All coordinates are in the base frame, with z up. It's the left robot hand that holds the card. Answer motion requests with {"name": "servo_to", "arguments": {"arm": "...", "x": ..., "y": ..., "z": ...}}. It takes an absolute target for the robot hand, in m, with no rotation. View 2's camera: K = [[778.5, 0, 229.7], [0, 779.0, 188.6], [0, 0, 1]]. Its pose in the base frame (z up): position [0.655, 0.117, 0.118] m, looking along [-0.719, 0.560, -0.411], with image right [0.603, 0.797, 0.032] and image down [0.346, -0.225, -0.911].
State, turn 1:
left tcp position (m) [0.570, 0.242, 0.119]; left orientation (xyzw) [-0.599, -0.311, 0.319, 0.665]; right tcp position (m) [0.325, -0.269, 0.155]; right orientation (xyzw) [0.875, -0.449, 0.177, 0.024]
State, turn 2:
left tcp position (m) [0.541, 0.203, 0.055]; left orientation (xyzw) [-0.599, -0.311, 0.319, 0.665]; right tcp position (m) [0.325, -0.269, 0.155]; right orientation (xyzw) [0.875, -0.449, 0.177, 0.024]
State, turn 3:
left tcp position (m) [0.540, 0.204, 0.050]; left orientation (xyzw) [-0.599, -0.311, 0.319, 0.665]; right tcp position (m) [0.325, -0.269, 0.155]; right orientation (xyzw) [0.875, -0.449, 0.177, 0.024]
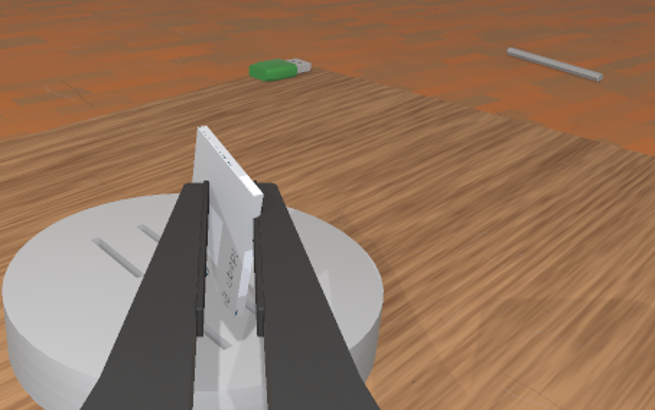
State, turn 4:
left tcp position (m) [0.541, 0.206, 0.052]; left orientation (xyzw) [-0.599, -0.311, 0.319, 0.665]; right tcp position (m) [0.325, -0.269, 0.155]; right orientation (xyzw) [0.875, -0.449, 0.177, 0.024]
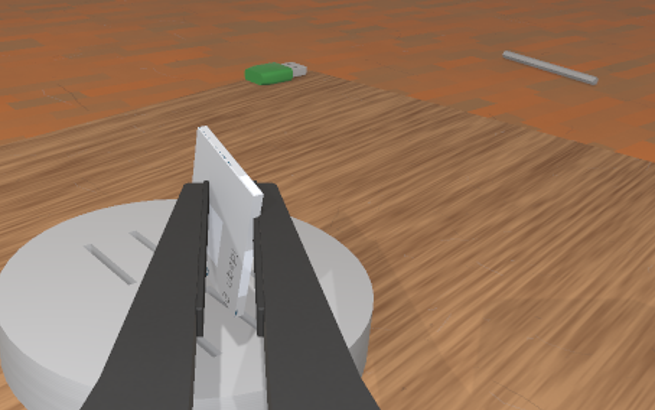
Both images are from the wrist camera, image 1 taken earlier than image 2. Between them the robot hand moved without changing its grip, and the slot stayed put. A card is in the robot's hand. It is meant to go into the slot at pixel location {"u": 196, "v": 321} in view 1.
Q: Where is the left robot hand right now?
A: [0.541, 0.206, 0.052]

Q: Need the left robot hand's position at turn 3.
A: [0.540, 0.204, 0.050]

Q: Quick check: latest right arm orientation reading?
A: [0.875, -0.449, 0.177, 0.024]

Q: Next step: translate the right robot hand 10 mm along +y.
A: {"name": "servo_to", "arguments": {"arm": "right", "x": 0.325, "y": -0.259, "z": 0.155}}
